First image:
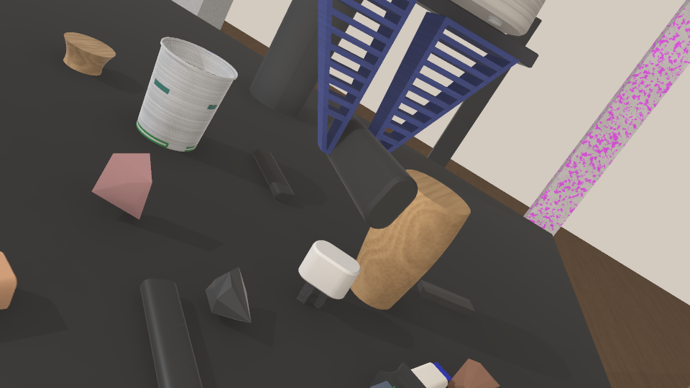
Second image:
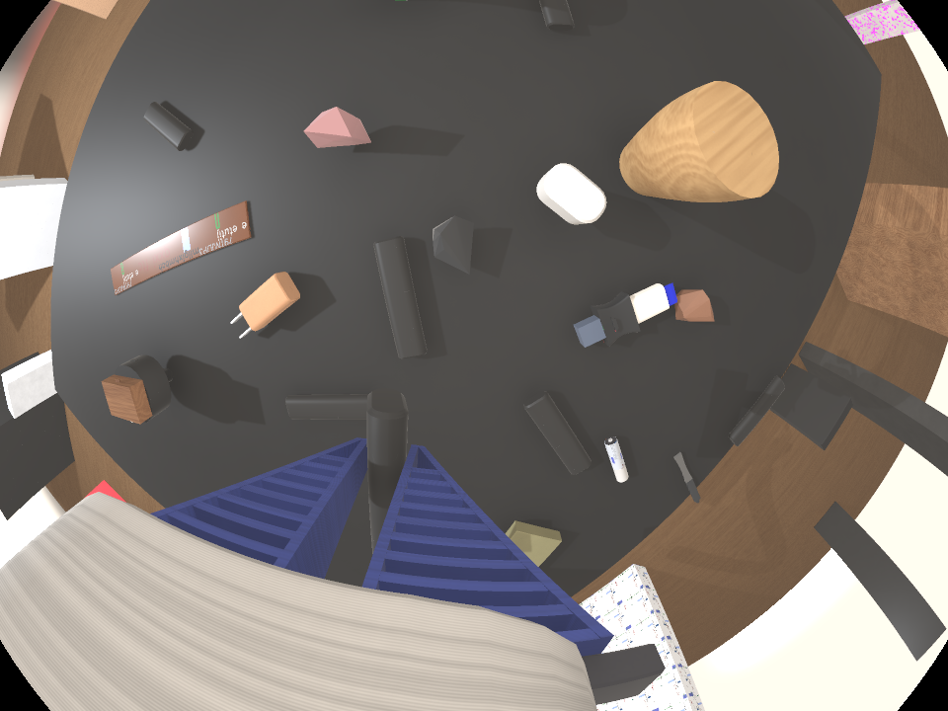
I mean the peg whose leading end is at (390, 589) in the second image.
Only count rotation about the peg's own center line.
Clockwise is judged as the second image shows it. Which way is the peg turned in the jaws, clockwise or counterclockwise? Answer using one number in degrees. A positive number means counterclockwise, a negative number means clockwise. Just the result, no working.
15
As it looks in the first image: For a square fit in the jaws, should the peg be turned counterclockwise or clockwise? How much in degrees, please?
15° counterclockwise
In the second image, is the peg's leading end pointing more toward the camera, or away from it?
Away
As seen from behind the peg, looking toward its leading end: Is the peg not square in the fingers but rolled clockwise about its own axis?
No
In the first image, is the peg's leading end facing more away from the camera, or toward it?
Toward
